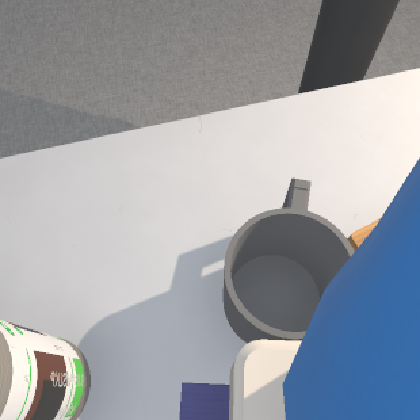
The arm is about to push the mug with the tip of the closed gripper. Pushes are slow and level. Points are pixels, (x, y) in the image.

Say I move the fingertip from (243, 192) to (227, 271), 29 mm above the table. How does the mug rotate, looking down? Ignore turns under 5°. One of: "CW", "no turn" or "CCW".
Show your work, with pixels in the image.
In the image, it goes mostly down.
The center of mass is at (281, 279).
The push's line passes left of the center of mass.
Pushing down, left of the center of mass, turns it counterclockwise.
Answer: CCW
